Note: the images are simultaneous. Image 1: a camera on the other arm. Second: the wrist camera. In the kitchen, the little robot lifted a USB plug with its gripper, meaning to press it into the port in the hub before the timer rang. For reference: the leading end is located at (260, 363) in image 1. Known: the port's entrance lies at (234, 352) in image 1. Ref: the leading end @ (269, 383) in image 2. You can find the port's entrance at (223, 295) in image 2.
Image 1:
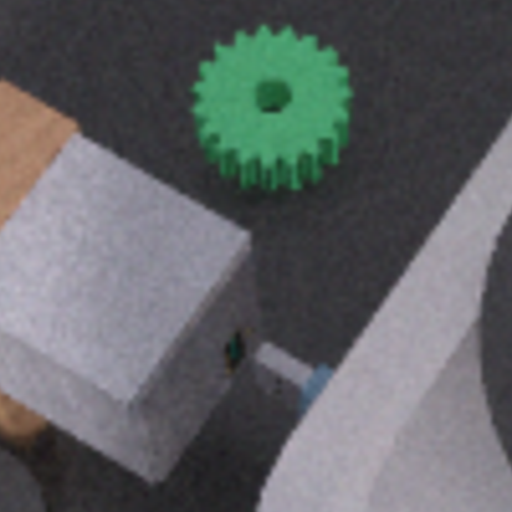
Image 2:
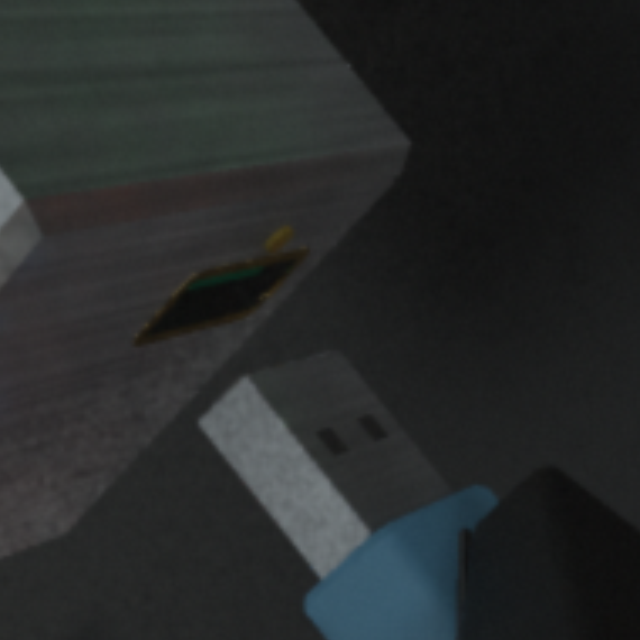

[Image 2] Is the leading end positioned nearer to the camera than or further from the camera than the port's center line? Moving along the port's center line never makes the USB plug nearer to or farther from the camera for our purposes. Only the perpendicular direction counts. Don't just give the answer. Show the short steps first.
Image 2: leading end at (269, 383), port at (223, 295)
Image 1: leading end at (260, 363), port at (234, 352)
Let g be the gap along the axis, d the offset away from image 2's camera, and s the offset to the right in image 2
s ≈ -1.2 mm
In image 2 it looks 5.6 mm out along the axis: 0.97 g + 0.26 d = 5.6
In image 1 it looks -0.7 mm across the axis (down is positive): 0.76 d - 0.65 s = -0.7
Solving: g = 6.3 mm, d = -1.9 mm
Answer: Nearer

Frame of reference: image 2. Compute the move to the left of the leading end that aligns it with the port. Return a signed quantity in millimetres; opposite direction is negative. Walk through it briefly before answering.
Leading end at (269, 383), port at (223, 295)
Gap along the axis ≈ 6.3 mm
Pushed straight in, it lands at (203, 301)
Its miss has a component of 19.5 px to the left
Scale that way ≈ 16.62 px/mm
Offset = 19.5 / 16.62 = 1.2 mm
Answer: -1.2

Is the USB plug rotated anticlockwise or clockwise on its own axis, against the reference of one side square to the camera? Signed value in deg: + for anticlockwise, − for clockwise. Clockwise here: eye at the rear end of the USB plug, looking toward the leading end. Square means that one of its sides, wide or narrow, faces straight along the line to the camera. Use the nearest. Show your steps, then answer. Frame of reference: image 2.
Across its leading end, its midline runs from (245, 407) to (292, 359)
Square to the camera, that would run from (239, 407) to (298, 360)
So it's rolled about 28° anticlockwise
Answer: 28
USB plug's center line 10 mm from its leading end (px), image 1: (301, 388)
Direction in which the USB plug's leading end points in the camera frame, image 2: [-0.62, -0.78, 0.03]
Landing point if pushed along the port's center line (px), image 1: (233, 347)
